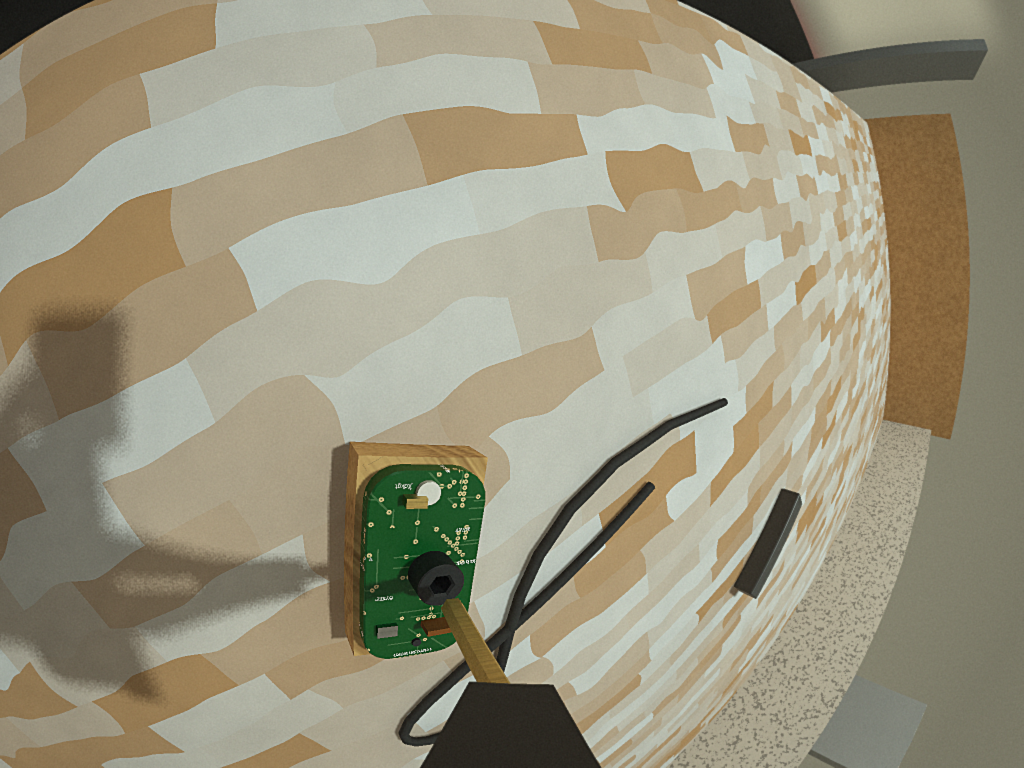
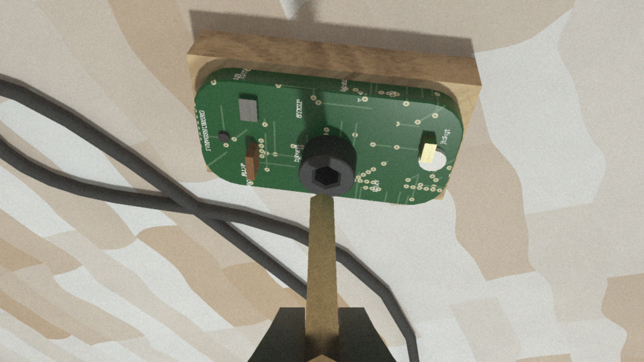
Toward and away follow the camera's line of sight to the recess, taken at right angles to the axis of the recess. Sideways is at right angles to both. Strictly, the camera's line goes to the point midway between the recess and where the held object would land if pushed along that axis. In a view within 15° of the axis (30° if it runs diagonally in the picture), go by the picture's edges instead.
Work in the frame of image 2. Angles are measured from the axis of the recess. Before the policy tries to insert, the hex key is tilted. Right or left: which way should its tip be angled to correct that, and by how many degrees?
Right, 5 degrees
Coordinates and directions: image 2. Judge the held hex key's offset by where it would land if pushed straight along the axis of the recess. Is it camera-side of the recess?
Yes.
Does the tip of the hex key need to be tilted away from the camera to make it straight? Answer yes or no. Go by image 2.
no
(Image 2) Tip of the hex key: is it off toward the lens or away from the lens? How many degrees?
Away from the lens, 12°
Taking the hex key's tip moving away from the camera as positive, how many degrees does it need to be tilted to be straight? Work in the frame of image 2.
-12°
